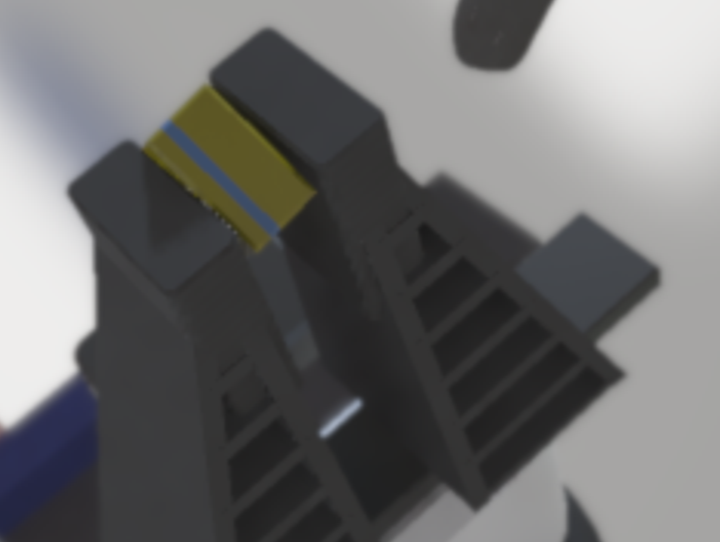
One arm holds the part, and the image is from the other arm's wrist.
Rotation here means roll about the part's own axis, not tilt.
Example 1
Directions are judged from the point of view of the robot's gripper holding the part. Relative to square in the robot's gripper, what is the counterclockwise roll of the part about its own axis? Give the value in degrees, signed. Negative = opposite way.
-6

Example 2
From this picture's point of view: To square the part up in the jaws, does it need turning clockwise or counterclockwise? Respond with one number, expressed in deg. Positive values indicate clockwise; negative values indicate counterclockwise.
6

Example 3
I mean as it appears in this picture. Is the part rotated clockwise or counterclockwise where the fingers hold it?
Counterclockwise
